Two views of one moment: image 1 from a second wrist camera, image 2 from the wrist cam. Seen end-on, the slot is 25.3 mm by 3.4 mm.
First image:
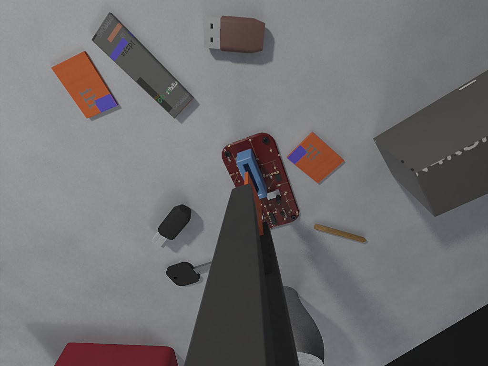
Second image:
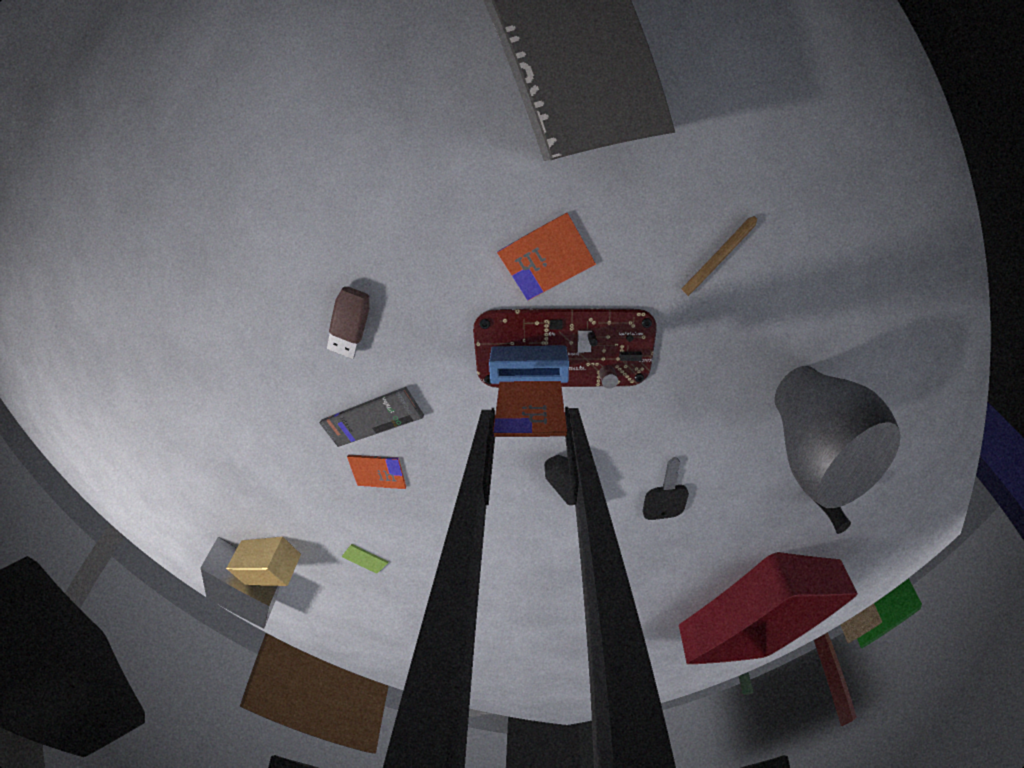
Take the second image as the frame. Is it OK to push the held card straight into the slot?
Yes. It's lined up and straight, so slide it straight in.
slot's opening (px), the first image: (252, 180)
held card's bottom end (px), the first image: (252, 187)
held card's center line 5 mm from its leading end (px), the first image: (253, 191)
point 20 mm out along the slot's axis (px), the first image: (252, 197)
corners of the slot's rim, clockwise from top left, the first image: (242, 165), (247, 163), (261, 194), (256, 195)
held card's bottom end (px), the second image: (530, 383)
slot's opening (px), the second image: (529, 372)
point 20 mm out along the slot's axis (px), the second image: (529, 400)
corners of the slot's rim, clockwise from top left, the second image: (498, 369), (560, 368), (559, 375), (498, 376)
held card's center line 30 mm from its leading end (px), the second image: (530, 430)
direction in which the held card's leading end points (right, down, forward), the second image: [0.04, -0.53, 0.85]
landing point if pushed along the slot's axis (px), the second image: (530, 372)
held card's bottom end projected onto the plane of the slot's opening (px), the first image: (252, 180)
